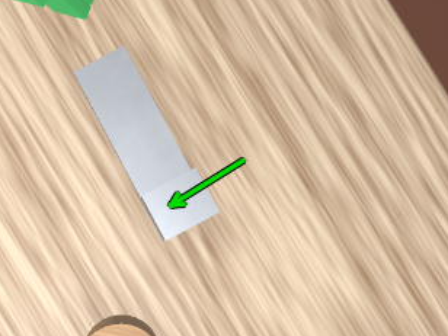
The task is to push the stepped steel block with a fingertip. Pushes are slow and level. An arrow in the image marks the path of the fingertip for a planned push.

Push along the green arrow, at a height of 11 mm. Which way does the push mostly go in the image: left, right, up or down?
left

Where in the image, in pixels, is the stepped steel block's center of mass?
[155, 164]

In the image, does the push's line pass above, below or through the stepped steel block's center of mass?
Below it

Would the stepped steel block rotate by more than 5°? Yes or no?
Yes
